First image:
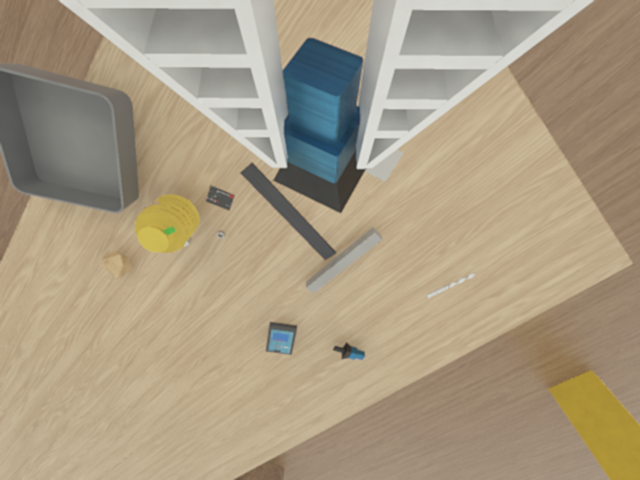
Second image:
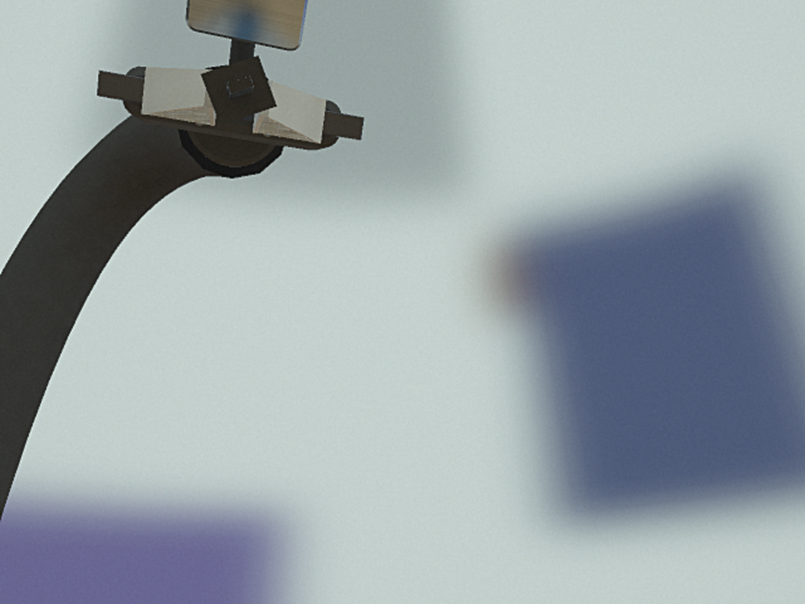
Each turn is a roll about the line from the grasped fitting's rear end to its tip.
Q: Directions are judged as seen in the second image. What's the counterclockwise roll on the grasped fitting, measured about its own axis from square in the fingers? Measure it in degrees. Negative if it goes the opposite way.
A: 28
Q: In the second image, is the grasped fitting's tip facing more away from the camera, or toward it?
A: Toward
